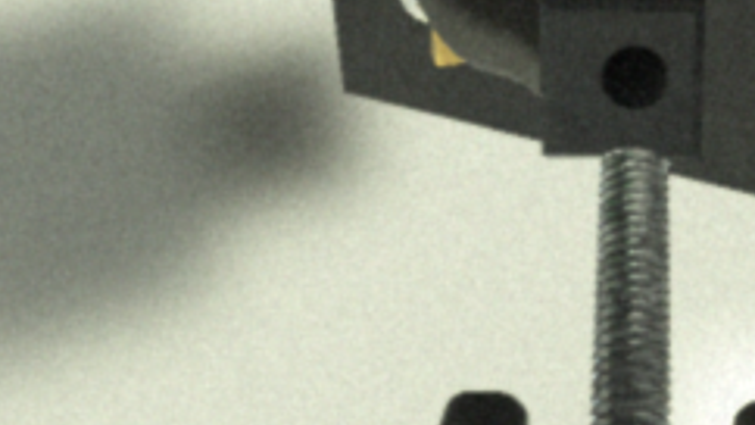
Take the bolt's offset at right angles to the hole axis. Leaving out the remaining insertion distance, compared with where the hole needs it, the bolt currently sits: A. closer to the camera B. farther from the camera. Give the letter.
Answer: B
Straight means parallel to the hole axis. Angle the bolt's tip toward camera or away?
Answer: away
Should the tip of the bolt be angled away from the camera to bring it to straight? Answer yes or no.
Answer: yes
